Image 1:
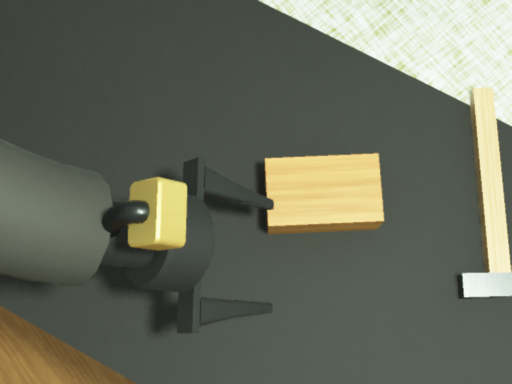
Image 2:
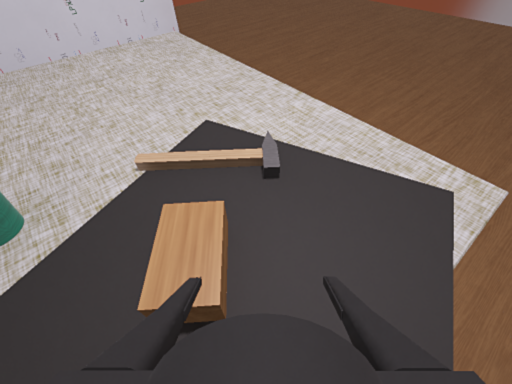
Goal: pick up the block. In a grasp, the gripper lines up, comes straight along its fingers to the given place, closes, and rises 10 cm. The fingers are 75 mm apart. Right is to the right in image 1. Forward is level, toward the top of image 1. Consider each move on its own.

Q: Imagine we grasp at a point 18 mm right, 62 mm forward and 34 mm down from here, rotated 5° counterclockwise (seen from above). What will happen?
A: The fingers miss it, and close on air.

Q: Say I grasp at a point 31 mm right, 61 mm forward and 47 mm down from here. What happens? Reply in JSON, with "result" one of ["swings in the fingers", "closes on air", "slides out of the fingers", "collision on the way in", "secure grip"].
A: {"result": "secure grip"}

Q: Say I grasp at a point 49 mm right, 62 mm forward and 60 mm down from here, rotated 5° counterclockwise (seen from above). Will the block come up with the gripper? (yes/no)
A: yes
